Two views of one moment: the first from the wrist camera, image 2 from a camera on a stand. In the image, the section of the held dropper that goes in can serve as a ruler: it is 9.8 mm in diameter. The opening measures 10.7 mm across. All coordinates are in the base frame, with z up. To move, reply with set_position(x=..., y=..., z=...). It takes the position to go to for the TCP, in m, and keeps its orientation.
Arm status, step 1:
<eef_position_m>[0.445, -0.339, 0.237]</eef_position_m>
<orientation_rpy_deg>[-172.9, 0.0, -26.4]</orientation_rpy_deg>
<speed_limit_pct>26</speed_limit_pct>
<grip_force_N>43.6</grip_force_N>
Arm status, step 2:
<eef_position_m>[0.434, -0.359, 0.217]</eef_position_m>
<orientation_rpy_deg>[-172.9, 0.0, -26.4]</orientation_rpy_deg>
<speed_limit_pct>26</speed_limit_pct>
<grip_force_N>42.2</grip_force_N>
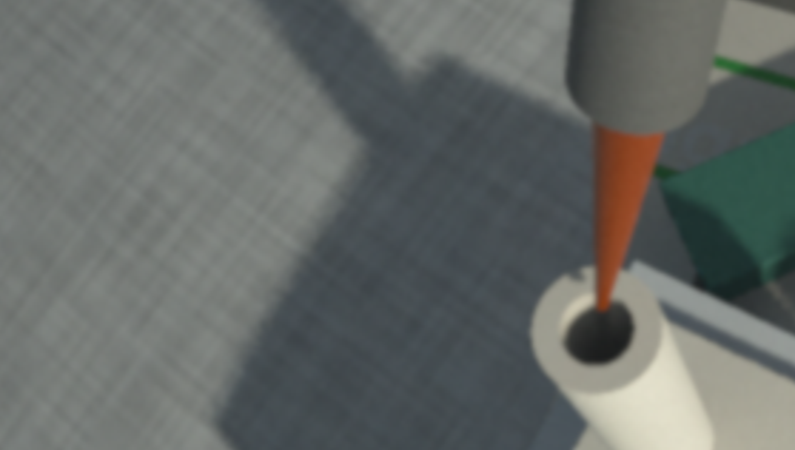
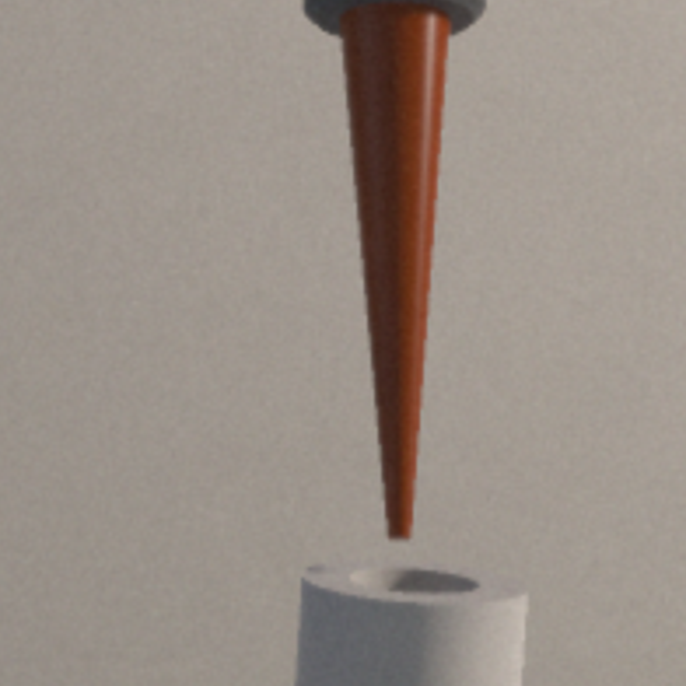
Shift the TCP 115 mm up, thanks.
set_position(x=0.434, y=-0.359, z=0.332)

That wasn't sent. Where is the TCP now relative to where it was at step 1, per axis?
[-0.011, -0.020, -0.020]
